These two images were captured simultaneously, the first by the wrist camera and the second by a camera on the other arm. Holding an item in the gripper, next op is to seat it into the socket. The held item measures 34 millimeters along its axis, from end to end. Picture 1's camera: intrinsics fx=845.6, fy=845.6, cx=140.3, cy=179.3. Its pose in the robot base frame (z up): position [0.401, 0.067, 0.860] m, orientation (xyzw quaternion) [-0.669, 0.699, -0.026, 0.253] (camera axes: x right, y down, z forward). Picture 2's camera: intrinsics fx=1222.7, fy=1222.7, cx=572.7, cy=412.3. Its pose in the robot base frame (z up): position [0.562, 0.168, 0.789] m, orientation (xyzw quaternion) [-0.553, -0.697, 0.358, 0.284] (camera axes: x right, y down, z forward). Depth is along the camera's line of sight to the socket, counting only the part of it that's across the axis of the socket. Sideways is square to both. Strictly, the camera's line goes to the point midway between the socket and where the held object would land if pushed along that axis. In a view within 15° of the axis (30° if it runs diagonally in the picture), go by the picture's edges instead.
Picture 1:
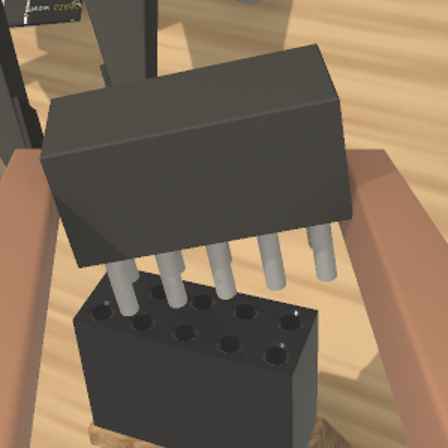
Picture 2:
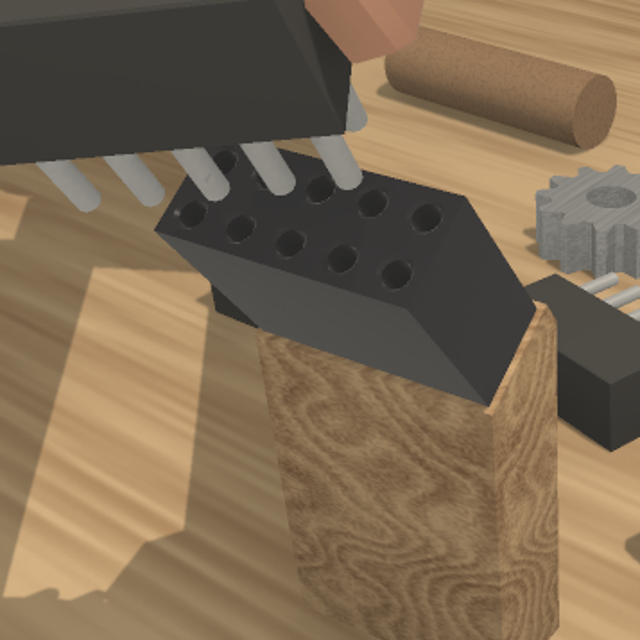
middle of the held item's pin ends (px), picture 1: (224, 276)
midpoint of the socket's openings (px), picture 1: (193, 315)
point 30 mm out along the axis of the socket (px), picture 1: (179, 172)
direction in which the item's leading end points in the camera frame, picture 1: [0.23, 0.81, 0.54]
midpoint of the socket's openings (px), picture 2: (303, 214)
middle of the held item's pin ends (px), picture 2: (221, 161)
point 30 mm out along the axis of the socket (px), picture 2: (165, 55)
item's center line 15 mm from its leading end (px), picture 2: (163, 79)
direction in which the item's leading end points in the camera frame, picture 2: [0.15, 0.40, 0.91]
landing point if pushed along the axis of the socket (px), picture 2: (263, 207)
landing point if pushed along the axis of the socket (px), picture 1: (227, 320)

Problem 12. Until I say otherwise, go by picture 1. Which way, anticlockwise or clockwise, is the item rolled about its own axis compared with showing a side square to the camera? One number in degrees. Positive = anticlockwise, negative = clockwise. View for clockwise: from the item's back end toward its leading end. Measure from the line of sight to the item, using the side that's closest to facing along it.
-4

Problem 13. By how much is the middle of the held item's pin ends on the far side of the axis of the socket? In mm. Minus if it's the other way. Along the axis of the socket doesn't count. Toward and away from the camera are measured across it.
-1.9

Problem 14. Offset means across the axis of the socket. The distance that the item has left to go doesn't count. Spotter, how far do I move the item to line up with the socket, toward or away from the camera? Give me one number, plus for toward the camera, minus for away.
-1.9 mm

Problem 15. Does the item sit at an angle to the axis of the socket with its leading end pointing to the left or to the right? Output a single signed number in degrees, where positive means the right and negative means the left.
7

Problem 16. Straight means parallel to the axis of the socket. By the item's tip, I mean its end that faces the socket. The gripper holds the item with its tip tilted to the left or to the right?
The tip is tilted to the right.

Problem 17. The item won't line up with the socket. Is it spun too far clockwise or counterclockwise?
It's spun 25° too far counterclockwise.

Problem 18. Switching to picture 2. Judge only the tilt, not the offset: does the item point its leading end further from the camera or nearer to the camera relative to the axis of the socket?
further

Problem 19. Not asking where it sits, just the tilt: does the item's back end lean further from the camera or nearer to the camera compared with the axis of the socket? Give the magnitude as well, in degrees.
5° nearer

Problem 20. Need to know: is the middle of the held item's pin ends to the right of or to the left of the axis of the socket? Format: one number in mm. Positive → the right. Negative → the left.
-3.1

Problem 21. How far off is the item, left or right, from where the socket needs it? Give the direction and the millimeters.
3.1 mm left
